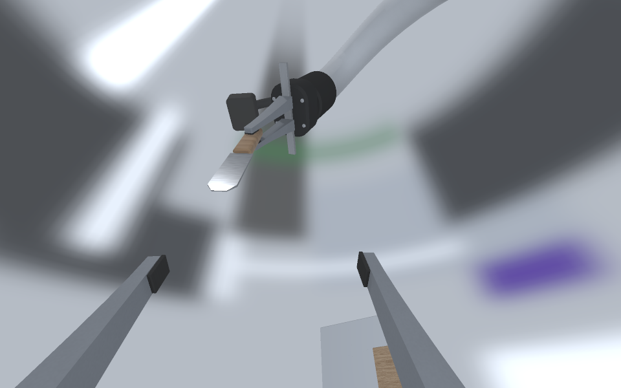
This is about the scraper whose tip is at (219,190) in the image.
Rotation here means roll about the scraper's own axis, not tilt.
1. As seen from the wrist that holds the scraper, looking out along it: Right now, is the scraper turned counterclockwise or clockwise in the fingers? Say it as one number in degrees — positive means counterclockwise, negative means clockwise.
4
